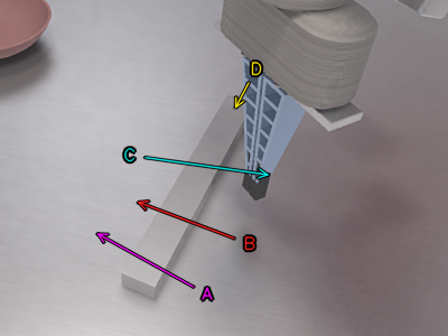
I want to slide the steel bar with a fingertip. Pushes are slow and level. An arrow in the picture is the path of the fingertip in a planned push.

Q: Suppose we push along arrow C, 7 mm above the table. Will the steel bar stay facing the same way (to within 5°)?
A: No.
